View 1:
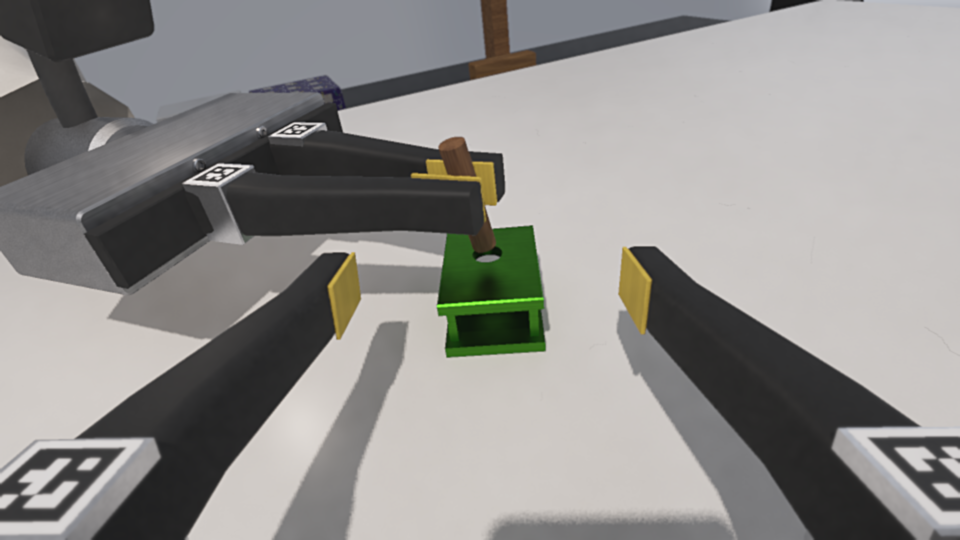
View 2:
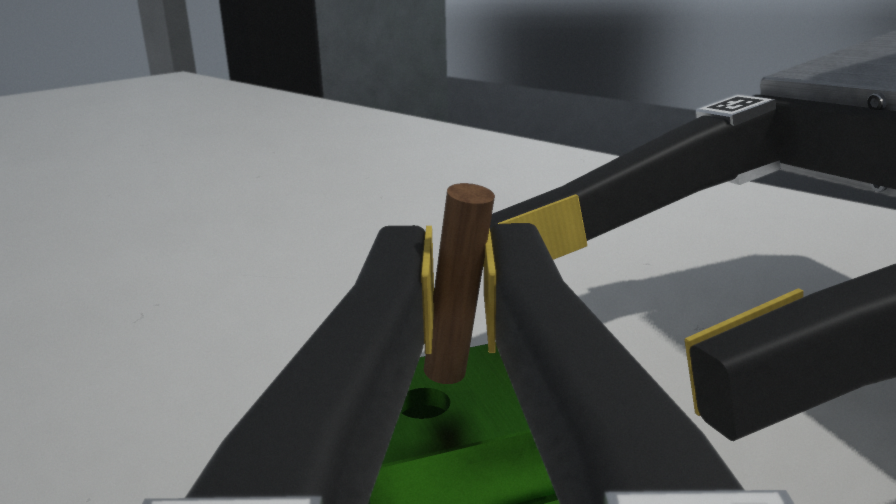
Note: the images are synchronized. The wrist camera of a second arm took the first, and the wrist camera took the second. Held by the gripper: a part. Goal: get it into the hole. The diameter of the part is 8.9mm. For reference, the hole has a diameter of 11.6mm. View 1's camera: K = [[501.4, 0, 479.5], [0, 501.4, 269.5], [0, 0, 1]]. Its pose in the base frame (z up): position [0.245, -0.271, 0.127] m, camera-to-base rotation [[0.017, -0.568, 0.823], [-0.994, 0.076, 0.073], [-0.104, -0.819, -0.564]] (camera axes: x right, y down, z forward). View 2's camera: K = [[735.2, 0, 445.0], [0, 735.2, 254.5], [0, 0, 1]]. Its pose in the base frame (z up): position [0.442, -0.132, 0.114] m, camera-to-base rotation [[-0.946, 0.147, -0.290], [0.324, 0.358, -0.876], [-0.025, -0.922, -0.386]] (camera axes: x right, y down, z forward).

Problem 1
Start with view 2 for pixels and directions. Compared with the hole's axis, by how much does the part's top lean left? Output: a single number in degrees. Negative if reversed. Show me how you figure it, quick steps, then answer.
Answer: Leading end at (444, 370)
30 mm back along its center line: (463, 246)
If it were straight, that would be at (440, 238)
The difference has a component of 21.5 px right
At about 5.18 px/mm, that's 21.5 / 5.18 = 4.2 mm
Its top leans asin(4.2 / 30) = 8° that way, so its leading end points left
Answer: -8
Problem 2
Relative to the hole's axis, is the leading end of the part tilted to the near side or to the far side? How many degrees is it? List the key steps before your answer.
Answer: If it were straight, the part would be seen about 58° from end-on
It's seen about 52° from end-on
Its top leans 58 - 52 = 6° to the near side, so its leading end points to the far side
Answer: 6 deg to the far side
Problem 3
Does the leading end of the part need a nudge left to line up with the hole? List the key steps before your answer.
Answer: Leading end at (444, 370), hole at (423, 402)
Gap along the axis ≈ 7.1 mm
Pushed straight in, it lands at (445, 399)
Its miss has a component of 22.3 px right
Scale that way ≈ 4.68 px/mm
Offset = 22.3 / 4.68 = 4.8 mm
Answer: Yes
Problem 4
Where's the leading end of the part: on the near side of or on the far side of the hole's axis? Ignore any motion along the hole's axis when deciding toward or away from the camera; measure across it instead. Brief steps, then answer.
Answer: View 2: leading end at (444, 370), hole at (423, 402)
View 1: leading end at (484, 244), hole at (487, 253)
Let g be the gap along the axis, d the offset away from view 2's camera, and s the offset to the right in view 2
s ≈ 4.8 mm
In view 2 it looks 6.4 mm out along the axis: 0.83 g + 0.56 d - 0.01 s = 6.4
In view 1 it looks -0.7 mm across the axis (right is positive): 0.94 d - 0.35 s = -0.7
Solving: g = 7.1 mm, d = 1.0 mm
Answer: Far side
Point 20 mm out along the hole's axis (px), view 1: (481, 206)
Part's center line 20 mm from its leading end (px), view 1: (469, 199)
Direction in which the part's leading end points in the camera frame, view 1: [0.25, 0.74, 0.62]
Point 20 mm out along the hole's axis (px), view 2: (419, 319)
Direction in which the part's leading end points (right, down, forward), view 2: [-0.12, 0.87, 0.48]
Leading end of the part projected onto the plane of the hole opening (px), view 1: (486, 260)
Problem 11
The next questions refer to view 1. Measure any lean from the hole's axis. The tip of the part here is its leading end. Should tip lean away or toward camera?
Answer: toward
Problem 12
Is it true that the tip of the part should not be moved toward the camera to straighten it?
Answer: No
